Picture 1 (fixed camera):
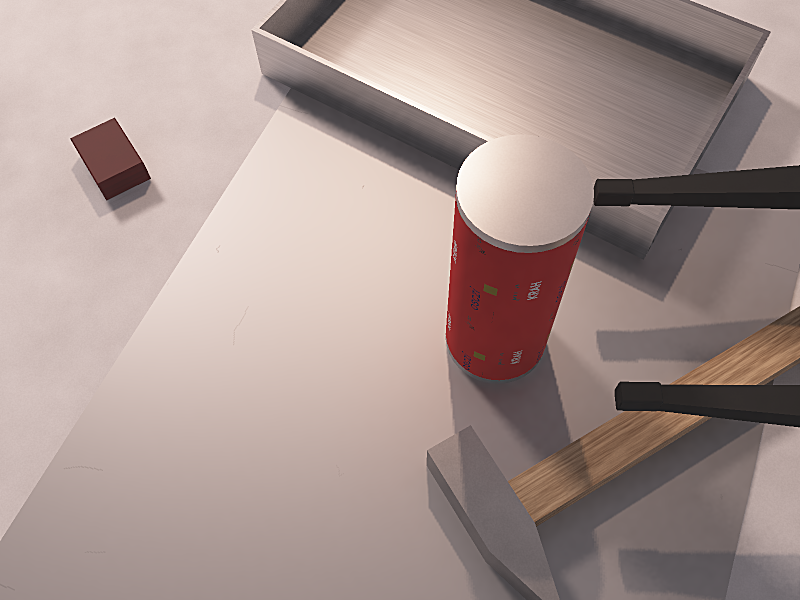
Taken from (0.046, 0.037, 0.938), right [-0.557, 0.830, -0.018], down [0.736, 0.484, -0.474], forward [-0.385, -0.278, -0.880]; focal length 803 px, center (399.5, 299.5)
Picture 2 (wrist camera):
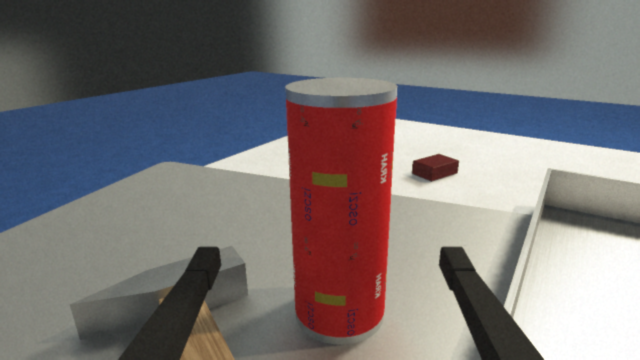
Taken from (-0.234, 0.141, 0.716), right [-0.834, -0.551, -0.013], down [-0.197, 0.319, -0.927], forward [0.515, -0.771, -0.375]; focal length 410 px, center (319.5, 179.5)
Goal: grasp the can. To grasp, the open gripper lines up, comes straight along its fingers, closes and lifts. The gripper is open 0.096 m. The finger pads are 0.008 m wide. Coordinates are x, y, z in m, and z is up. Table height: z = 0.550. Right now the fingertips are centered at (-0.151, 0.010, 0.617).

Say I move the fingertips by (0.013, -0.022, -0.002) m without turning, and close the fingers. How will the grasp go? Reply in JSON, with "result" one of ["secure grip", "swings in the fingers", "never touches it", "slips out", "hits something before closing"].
{"result": "slips out"}

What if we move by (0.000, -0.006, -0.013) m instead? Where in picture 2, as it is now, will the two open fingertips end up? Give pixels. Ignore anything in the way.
(232, 274) and (440, 274)

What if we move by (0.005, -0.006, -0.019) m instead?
(227, 281) and (429, 281)
